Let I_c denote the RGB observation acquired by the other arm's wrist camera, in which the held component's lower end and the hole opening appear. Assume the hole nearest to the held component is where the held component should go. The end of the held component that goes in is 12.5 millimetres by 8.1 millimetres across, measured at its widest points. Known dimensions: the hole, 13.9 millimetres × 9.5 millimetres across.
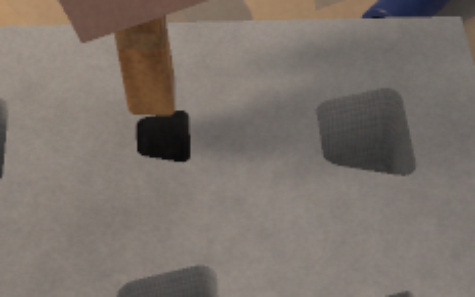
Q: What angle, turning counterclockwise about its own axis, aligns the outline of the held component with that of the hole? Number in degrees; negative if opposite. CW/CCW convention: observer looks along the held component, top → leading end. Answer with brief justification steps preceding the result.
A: Across its leading end, its midline runs from [130, 102] to [174, 96]
Matched to the hole, that would run from [130, 102] to [174, 96]
So it's rolled about 0°
Final answer: 0
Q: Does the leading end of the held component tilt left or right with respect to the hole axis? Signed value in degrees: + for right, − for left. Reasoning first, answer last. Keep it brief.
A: Leading end at [152, 99]
10 mm back along its center line: [143, 47]
If it were straight, that would be at [150, 52]
The difference has a component of 6.8 px left
At about 6.04 px/mm, that's 6.8 / 6.04 = 1.1 mm
Its top leans asin(1.1 / 10) = 6° that way, so its leading end points right
Final answer: 6
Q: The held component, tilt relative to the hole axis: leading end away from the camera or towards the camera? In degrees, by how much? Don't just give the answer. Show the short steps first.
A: If it were straight, the held component would be seen about 51° from end-on
It's seen about 60° from end-on
Its top leans 60 - 51 = 9° away from the camera, so its leading end points towards the camera
Final answer: Towards, 9°
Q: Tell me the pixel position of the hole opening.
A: [163, 136]
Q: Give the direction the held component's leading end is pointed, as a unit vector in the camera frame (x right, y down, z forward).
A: [0.11, 0.76, 0.64]
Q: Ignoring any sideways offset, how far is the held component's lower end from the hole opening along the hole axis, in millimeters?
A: 9.6 mm
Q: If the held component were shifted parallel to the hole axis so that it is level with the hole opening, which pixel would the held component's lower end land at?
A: [154, 142]
